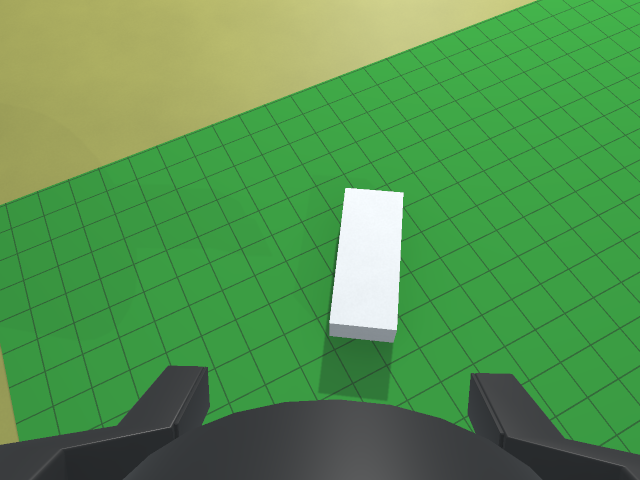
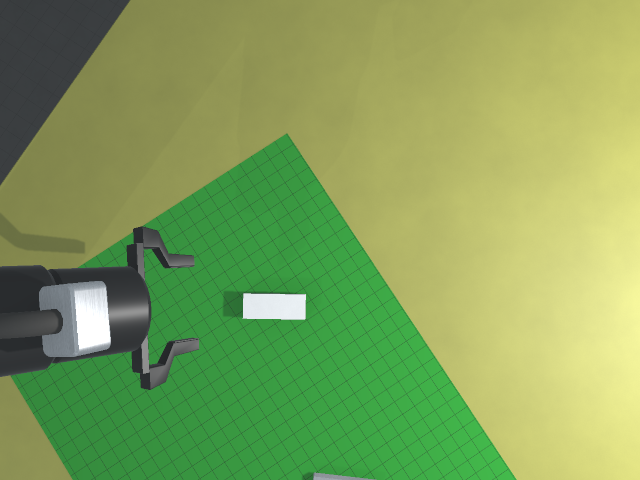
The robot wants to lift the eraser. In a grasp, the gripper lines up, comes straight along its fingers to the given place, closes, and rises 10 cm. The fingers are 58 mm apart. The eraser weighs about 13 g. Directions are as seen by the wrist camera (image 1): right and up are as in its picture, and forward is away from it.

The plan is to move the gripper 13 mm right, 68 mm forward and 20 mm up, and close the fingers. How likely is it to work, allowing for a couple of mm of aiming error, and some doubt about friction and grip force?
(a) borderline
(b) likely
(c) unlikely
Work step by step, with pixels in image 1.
Open fingertips: [285, 276] and [448, 279]
Their height above the table: 11 mm
Way in: clear.
The fingers overlap it by 6 mm from their tips.
Width at the pads: 23 mm
Once gripped, the pads press on it about 5° from head-on.
Weight: about 13 g
Center of mass: [368, 261]
The pads can hold that.
Answer: b
